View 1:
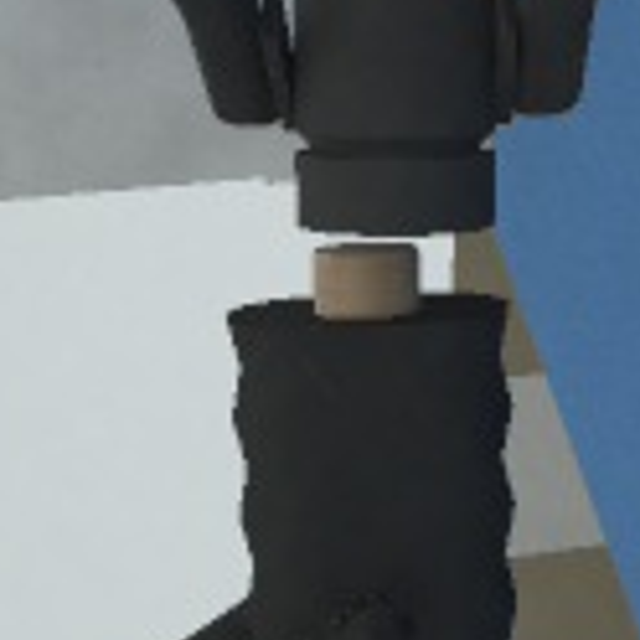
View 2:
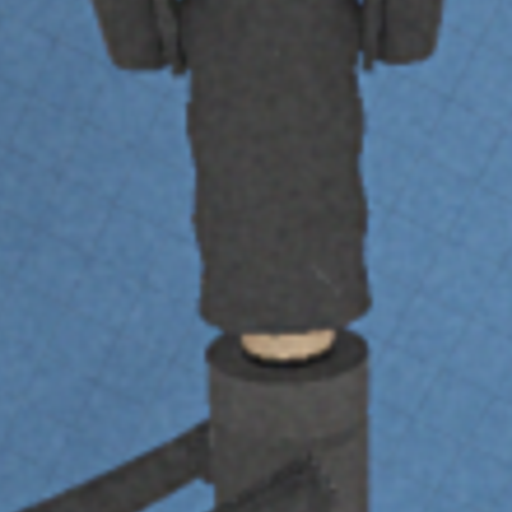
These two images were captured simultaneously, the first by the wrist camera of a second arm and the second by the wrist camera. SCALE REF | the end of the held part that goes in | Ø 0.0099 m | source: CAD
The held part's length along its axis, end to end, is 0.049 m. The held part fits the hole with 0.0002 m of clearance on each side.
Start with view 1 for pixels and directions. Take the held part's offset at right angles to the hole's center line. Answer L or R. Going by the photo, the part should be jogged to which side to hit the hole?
R
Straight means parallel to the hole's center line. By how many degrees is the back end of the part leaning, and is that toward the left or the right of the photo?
2°, toward the right.
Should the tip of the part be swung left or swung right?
It should be swung right.
